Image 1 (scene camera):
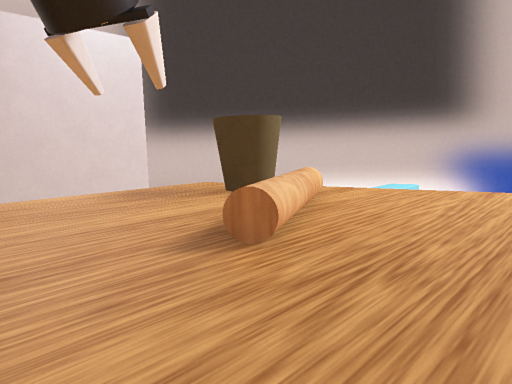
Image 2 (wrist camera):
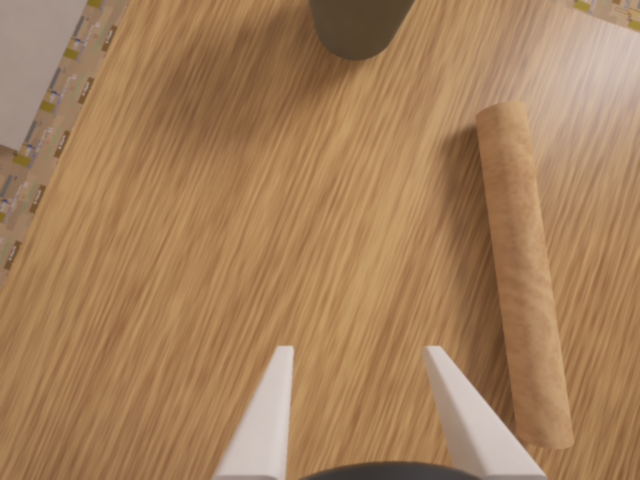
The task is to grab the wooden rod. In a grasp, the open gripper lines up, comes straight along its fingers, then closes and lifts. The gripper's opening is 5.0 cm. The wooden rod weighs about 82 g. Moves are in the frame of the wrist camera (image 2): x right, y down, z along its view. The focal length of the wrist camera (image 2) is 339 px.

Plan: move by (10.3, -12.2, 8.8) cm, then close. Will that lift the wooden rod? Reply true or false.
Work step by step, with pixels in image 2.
Open fingertips: (463, 116) and (540, 116)
Their height above the table: 1.6 cm
Way in: clear.
The fingers overlap it by 1.8 cm from their tips.
Width at the pads: 2.8 cm
Once gripped, the pads press on it about 5° from head-on.
Weight: about 82 g
Center of mass: (521, 268)
The pads can hold that.
Answer: true

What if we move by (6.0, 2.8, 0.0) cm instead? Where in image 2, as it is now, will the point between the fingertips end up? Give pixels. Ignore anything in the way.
(513, 422)

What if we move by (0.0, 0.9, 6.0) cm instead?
(346, 331)

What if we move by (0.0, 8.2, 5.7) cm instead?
(346, 463)

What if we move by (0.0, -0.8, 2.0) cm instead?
(352, 317)

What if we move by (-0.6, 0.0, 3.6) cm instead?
(338, 326)

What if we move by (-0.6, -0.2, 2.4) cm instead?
(338, 328)

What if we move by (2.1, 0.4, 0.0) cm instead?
(412, 359)

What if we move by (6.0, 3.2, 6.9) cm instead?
(445, 367)
